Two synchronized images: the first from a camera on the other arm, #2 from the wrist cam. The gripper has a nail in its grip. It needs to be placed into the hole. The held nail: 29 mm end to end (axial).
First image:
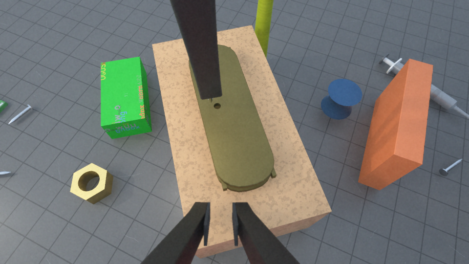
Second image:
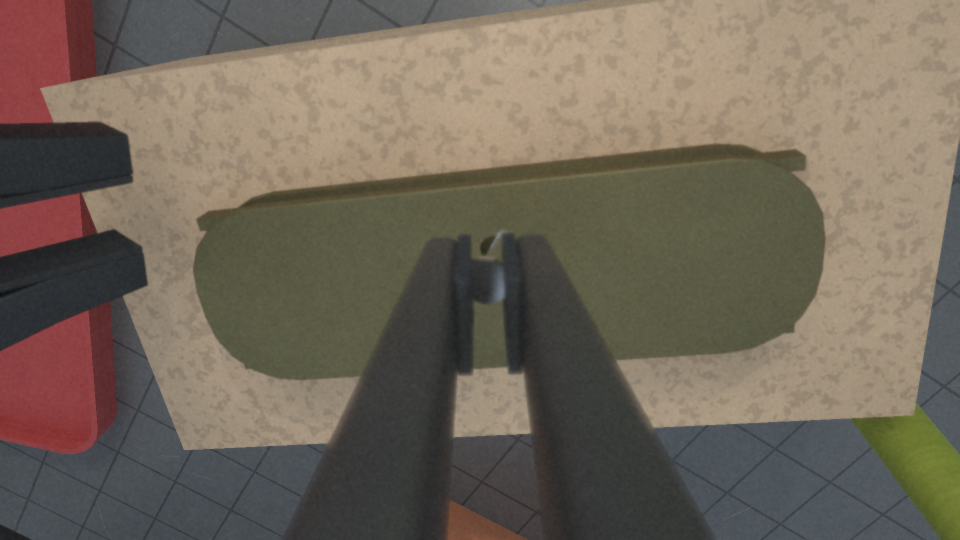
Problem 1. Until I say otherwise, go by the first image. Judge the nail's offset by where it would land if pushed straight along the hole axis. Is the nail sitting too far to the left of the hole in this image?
Yes
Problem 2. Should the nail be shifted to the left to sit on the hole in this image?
No
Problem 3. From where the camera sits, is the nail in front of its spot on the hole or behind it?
behind
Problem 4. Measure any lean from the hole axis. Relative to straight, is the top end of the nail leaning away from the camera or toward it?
It leans 5 degrees toward the camera.
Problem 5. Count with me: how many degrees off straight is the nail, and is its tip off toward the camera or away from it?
5 degrees, away from the camera.
